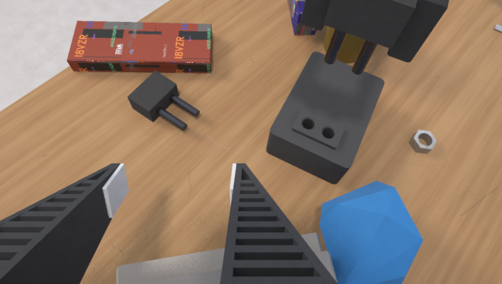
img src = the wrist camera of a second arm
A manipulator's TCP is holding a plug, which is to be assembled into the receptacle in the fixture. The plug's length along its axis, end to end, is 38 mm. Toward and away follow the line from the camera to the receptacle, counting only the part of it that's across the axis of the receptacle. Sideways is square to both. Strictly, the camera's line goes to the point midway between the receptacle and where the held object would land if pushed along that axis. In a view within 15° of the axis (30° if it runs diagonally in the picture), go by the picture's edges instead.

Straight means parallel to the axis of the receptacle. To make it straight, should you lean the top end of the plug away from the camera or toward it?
toward
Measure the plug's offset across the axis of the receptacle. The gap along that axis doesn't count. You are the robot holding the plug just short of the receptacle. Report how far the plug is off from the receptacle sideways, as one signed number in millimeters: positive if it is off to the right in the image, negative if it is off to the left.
-1.9 mm
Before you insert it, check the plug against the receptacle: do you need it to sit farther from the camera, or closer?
Farther
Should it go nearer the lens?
No
